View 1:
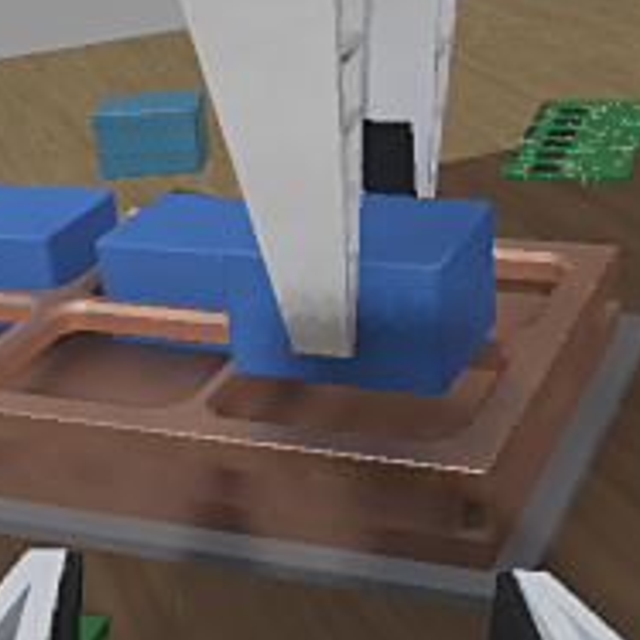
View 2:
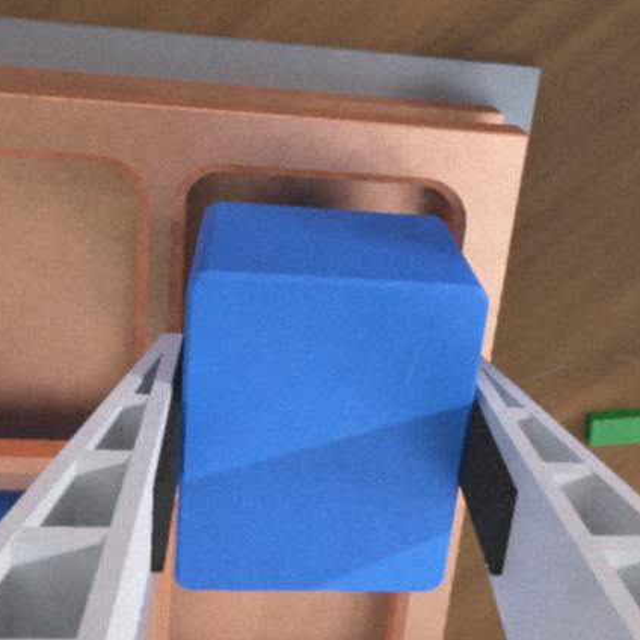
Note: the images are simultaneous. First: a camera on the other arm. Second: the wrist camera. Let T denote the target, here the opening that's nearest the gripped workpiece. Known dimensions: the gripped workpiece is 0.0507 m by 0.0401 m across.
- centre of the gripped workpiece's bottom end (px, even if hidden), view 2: (314, 346)
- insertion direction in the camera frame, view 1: [0.08, 0.90, 0.42]

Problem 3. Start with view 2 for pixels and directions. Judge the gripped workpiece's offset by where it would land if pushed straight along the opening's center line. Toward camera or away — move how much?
2 mm away from the camera.

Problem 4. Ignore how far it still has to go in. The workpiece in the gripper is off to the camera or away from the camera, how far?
To the camera, 2 mm.
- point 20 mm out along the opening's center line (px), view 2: (317, 392)
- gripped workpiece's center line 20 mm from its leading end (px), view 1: (360, 266)

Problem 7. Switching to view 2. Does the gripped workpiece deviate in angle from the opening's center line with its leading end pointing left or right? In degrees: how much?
0°
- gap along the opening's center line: 8 mm

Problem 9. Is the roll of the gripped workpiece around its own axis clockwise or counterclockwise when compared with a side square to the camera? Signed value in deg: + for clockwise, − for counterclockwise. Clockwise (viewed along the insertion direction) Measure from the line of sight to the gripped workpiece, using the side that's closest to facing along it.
11
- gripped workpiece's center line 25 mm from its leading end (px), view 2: (324, 428)
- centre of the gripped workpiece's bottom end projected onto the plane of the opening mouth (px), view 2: (312, 325)
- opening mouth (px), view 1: (362, 376)
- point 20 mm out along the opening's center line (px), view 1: (355, 298)
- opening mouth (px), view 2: (311, 334)
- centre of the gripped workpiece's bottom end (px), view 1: (367, 346)
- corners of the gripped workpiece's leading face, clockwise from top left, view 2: (208, 203), (443, 219), (407, 470), (195, 465)
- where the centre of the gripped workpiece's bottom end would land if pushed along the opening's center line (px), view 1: (369, 377)
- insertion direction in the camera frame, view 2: [-0.11, -0.32, 0.94]
